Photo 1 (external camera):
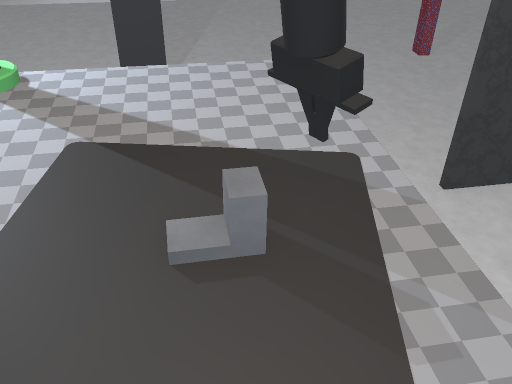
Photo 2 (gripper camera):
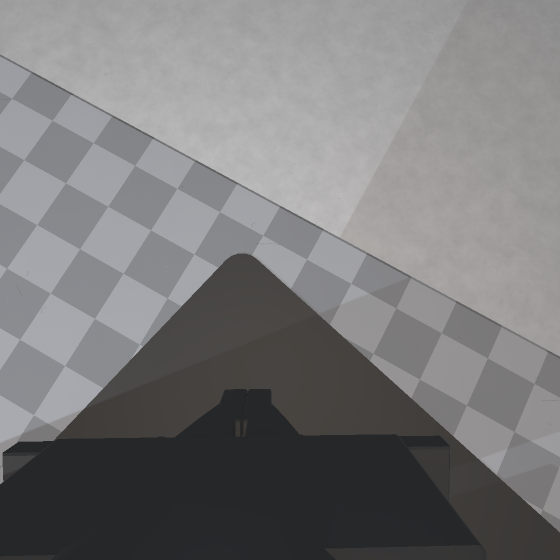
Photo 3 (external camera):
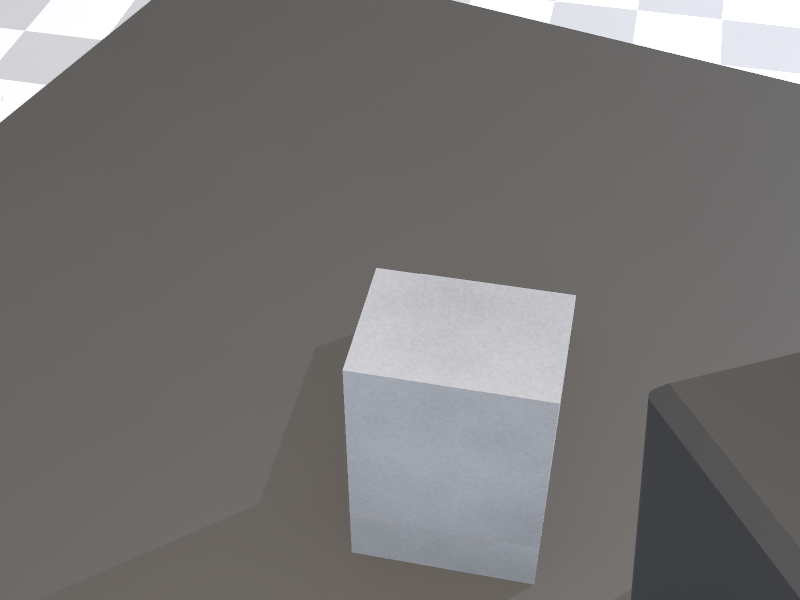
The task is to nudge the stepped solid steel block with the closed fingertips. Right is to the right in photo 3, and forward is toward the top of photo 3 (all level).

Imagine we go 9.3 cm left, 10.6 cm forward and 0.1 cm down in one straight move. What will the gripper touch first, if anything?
The stepped solid steel block
